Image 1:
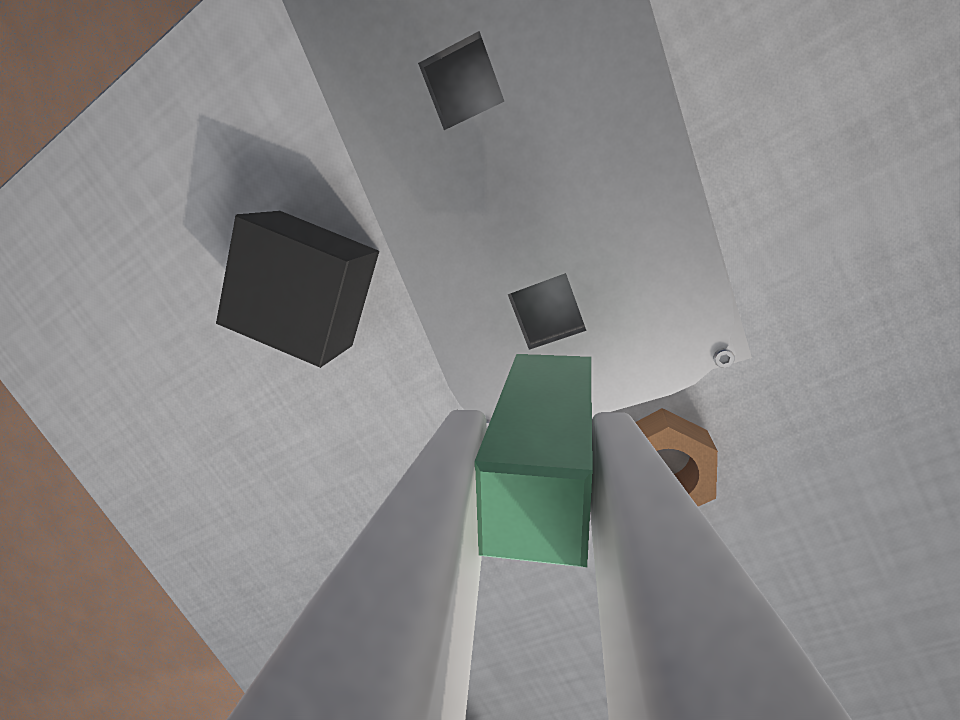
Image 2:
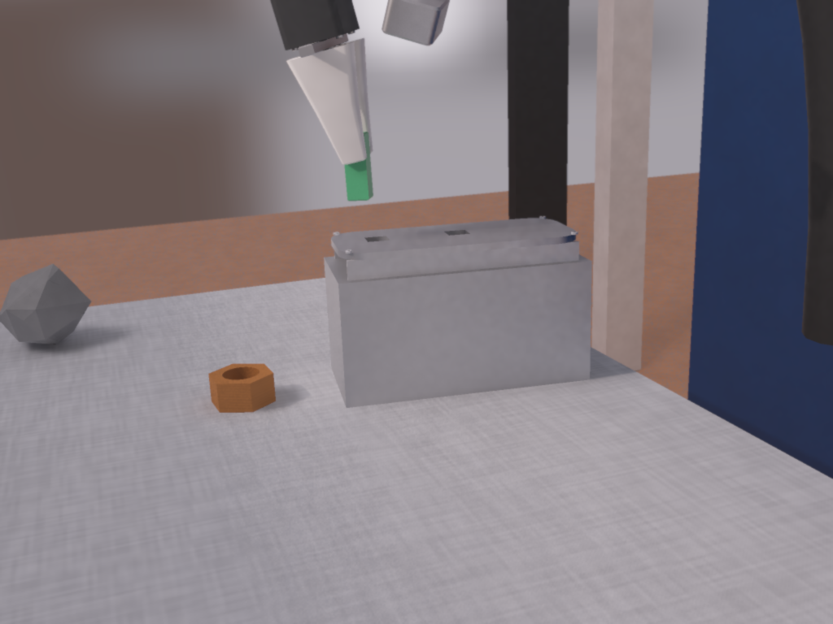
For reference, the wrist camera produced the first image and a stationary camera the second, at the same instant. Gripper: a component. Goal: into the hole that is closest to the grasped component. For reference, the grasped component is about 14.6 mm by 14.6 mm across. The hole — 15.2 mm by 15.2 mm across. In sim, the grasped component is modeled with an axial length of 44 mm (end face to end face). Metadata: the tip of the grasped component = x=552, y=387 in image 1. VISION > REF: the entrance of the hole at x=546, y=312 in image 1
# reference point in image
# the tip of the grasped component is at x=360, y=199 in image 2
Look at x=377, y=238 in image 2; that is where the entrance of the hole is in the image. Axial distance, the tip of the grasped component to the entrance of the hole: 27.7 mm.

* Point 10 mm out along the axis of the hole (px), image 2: x=376, y=224

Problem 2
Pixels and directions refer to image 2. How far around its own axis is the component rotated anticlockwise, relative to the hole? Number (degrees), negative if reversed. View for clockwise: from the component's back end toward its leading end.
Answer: -21

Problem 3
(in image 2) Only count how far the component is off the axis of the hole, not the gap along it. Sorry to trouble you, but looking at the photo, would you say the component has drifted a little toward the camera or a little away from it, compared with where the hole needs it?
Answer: toward
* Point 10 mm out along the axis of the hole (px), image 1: x=543, y=322
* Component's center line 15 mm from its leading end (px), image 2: x=358, y=176

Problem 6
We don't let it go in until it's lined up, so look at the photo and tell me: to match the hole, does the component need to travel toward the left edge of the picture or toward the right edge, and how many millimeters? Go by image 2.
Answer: Toward the right edge, 9.6 mm

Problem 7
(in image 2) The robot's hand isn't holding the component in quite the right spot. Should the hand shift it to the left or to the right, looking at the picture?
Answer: It should shift it to the right.
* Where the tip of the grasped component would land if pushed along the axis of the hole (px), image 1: x=559, y=348
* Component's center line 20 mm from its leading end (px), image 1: x=545, y=433

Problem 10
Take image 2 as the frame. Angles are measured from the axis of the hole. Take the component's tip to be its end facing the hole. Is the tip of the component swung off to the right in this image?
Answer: Yes.

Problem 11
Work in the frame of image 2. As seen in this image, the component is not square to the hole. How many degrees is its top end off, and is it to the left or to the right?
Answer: 2 degrees, to the left
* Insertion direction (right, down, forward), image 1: [0.19, -0.31, 0.93]

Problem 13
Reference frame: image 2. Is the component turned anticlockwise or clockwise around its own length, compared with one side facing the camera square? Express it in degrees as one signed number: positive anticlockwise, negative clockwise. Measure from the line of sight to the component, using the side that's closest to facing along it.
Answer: -13
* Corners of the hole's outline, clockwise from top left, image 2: x=364, y=237, x=386, y=235, x=390, y=240, x=367, y=242
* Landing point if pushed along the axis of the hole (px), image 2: x=362, y=240
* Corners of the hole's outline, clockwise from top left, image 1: x=507, y=294, x=565, y=272, x=586, y=330, x=528, y=349
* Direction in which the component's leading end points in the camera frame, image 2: [0.06, 0.96, 0.27]
